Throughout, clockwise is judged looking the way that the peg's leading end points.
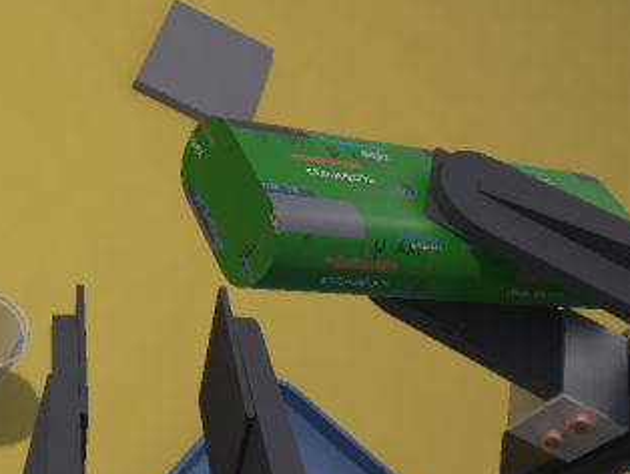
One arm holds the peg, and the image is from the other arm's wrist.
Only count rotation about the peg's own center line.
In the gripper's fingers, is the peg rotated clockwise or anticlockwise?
Clockwise
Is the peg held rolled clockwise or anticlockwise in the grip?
Clockwise
